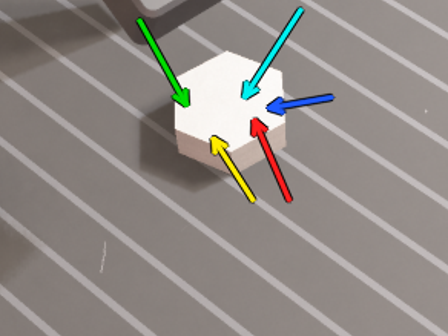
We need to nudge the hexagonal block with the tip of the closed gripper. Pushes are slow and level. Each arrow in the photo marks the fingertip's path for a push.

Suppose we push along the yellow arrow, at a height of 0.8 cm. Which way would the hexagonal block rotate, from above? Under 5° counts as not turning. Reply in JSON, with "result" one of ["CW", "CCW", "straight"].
{"result": "CW"}
